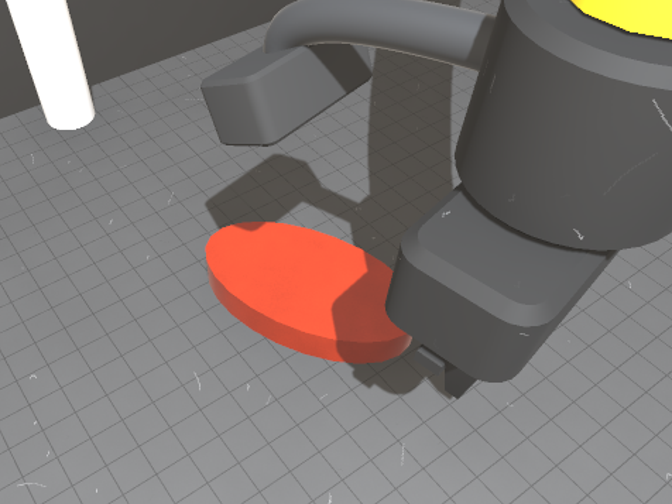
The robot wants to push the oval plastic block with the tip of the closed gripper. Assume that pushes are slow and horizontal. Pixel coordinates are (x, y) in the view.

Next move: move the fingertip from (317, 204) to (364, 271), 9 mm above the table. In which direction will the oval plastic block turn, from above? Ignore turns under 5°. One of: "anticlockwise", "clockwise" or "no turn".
clockwise
